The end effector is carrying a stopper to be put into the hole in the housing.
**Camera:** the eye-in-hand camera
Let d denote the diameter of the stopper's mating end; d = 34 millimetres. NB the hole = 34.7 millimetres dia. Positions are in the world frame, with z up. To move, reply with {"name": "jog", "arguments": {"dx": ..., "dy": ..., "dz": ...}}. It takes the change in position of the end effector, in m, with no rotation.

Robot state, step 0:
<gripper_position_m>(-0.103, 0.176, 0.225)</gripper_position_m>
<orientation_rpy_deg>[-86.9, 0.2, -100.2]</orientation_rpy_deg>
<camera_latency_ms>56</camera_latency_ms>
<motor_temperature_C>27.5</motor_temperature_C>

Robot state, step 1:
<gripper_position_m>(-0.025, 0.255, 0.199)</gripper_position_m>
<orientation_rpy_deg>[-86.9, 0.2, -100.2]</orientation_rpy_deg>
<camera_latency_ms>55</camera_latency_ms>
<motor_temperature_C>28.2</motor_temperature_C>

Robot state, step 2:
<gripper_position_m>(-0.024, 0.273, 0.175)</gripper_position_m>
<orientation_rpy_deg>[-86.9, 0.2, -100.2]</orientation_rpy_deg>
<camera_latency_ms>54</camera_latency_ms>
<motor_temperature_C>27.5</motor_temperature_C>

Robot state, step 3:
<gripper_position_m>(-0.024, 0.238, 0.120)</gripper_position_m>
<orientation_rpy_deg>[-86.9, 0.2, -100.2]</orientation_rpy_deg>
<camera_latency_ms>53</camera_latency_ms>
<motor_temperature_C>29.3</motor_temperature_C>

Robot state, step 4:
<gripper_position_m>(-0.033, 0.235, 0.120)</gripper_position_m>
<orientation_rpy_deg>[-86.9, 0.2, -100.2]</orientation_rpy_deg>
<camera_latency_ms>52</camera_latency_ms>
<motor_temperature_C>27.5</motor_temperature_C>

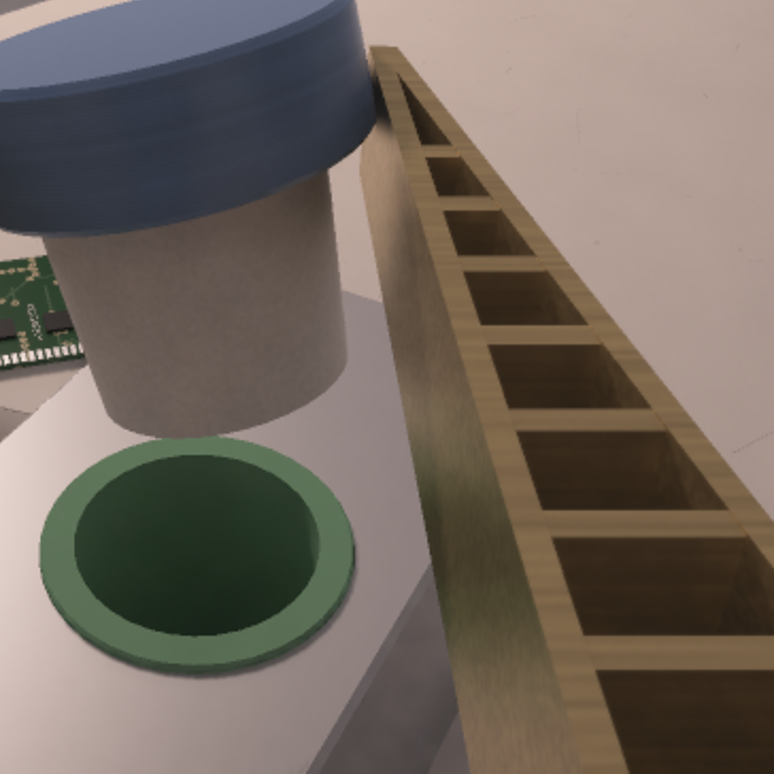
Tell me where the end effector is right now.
(-0.033, 0.235, 0.120)
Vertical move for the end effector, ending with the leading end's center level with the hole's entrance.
{"name": "jog", "arguments": {"dx": 0.000, "dy": 0.000, "dz": -0.036}}
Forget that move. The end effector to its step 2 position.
{"name": "jog", "arguments": {"dx": 0.009, "dy": 0.038, "dz": 0.055}}
